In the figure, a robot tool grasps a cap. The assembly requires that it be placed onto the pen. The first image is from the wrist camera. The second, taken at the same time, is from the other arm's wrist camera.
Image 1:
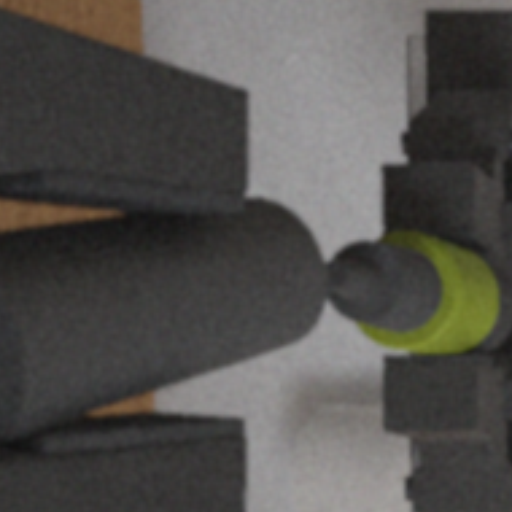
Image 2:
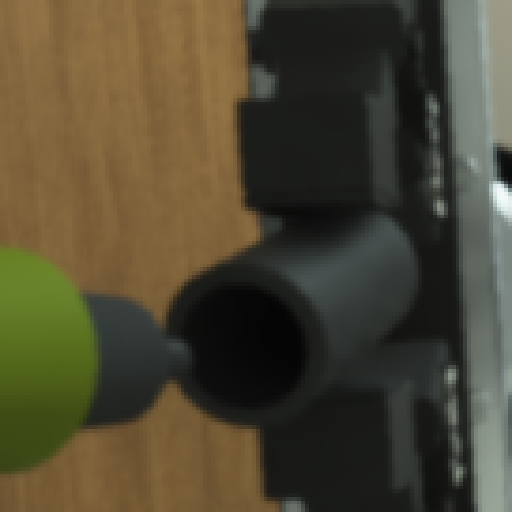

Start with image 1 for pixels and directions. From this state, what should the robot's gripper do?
Swing the cap's tail end 16.9° toward the top of the picture and 7.8° to the near side, pivoting on its leading end. Shift the cap 1.6 mm toward the top of the picture and 1.1 mm to the near side. Then slide it straight on.
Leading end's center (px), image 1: (264, 273)
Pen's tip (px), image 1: (333, 274)
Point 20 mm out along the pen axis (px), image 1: (242, 252)
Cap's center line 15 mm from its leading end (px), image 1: (154, 298)
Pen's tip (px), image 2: (174, 361)
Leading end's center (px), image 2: (244, 347)
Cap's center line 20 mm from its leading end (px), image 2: (308, 301)
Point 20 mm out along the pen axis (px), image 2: (294, 361)
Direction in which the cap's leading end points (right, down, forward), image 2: [-0.11, 0.25, -0.96]
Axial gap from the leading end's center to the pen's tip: 13.2 mm
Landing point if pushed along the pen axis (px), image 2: (159, 346)
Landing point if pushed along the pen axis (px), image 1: (322, 285)
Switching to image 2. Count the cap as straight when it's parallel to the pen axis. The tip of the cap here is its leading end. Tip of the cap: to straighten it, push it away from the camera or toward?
Away
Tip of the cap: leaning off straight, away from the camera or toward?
Toward
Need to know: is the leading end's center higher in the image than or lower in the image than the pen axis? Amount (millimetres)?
1.3 mm higher
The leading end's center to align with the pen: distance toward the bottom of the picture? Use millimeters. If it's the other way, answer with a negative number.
+1.3
